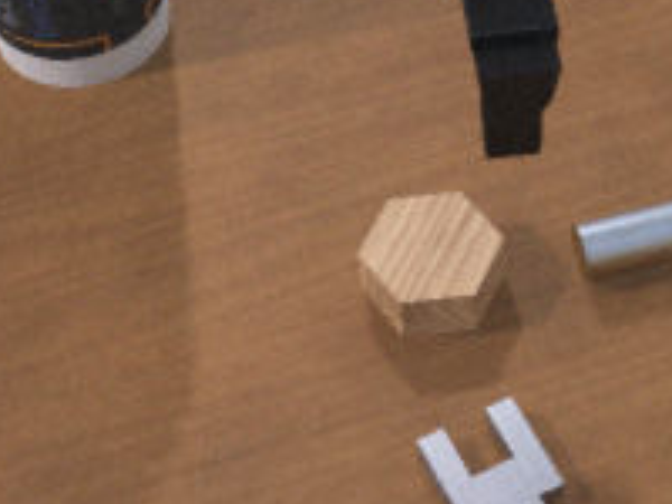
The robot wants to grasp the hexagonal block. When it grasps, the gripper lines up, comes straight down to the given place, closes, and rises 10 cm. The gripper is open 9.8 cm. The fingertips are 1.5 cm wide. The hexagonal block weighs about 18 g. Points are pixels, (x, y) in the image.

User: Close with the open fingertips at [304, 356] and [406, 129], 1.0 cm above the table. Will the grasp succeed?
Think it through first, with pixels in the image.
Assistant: Way in: clear.
The fingers overlap it by 1.0 cm from their tips.
They only catch its edge, so the first finger pushes it aside.
Answer: No.
